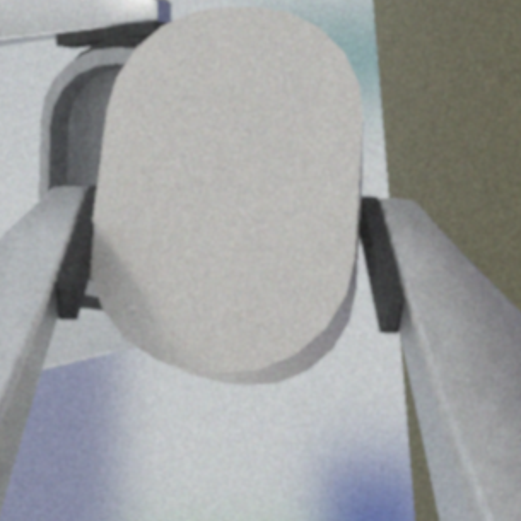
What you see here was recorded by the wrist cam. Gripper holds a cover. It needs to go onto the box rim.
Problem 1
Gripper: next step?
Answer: Swing the cover's back end 4° to the right and 20° toward the bottom of the picture, pivoting on its leading end. Move the cover 19.4 mm to the left and 6.1 mm toward the top of the picture. Then slide it straight on.
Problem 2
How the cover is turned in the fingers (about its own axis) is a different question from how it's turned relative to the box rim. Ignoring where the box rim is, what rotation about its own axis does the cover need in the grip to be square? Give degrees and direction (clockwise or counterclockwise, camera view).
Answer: 3° counterclockwise
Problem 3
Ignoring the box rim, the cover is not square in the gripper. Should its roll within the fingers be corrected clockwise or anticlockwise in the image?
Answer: Anticlockwise
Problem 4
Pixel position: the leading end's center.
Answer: (249, 226)
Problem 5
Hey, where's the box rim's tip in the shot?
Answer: (118, 175)
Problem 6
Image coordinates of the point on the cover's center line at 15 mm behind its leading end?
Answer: (234, 196)
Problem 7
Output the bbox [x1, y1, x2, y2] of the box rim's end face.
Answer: [37, 48, 202, 299]
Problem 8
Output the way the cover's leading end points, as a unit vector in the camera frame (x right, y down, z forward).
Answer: [0.17, 0.24, 0.96]
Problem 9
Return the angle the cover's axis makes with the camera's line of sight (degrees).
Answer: 15
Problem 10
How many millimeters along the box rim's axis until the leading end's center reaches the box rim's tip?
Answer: Unclear when looking along the axis: about 3 to 17 mm. A look from the side would help.
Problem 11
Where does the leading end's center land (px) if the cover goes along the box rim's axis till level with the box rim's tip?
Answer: (253, 219)
